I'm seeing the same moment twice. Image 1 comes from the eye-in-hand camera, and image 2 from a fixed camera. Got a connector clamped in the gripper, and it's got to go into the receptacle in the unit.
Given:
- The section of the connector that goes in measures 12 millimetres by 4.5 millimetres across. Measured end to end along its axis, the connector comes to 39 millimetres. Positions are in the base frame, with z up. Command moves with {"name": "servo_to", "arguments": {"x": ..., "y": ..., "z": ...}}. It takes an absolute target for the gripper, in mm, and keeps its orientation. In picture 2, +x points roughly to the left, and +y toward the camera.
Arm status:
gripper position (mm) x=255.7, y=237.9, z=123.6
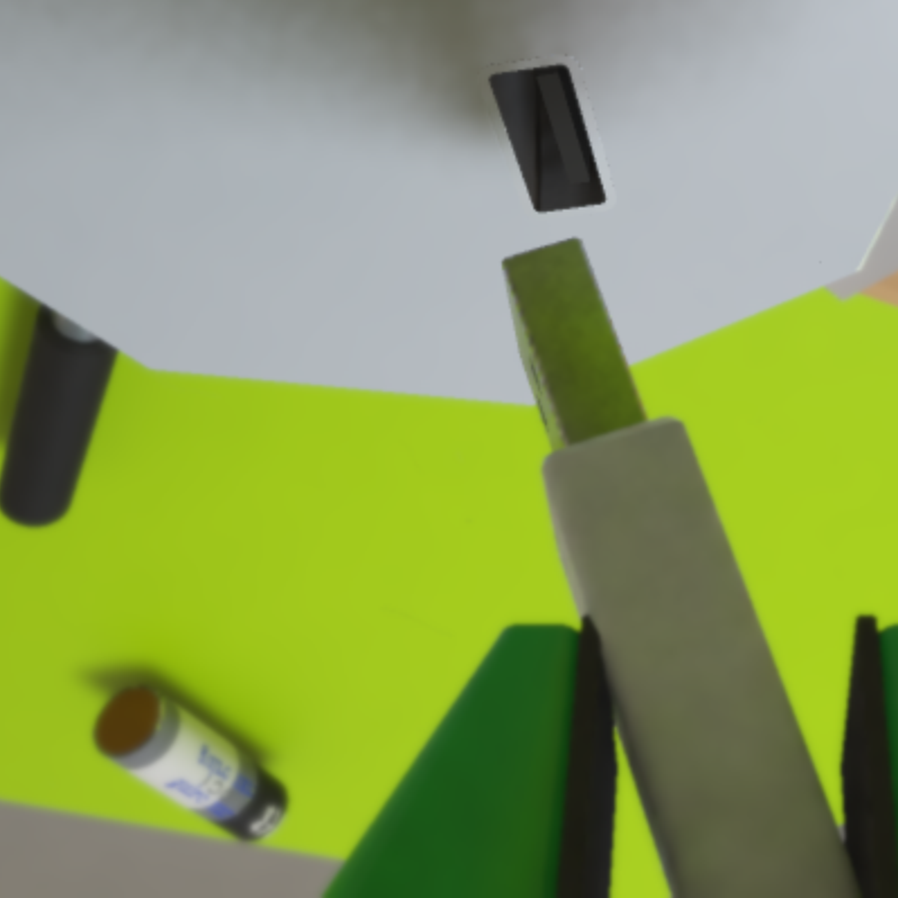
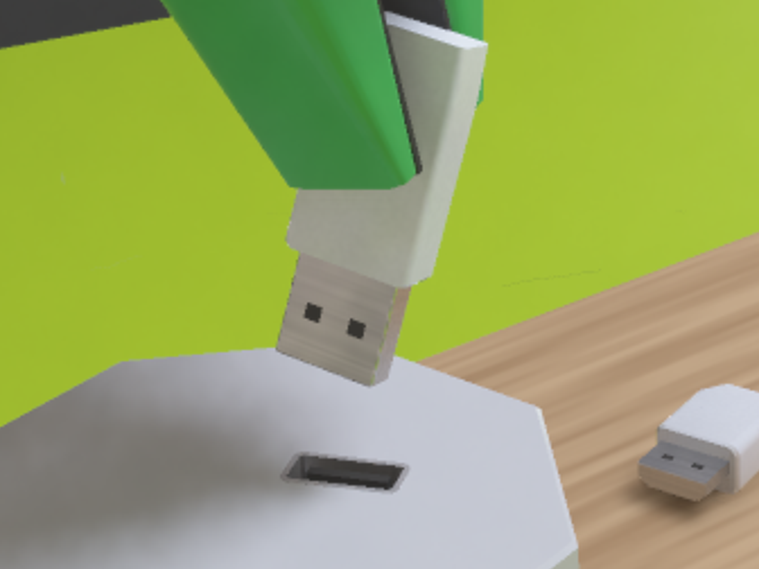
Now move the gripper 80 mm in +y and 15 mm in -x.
{"name": "servo_to", "arguments": {"x": 240.7, "y": 317.9, "z": 123.6}}

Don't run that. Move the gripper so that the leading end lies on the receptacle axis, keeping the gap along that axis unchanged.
{"name": "servo_to", "arguments": {"x": 255.0, "y": 238.2, "z": 123.6}}
